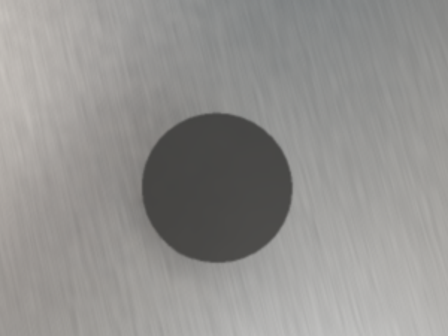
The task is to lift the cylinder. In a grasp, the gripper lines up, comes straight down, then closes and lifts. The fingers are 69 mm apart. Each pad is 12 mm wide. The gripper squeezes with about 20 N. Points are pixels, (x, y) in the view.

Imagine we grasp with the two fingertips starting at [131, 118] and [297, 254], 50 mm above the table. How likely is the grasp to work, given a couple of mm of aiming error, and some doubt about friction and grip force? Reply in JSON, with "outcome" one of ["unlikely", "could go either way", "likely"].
{"outcome": "likely"}
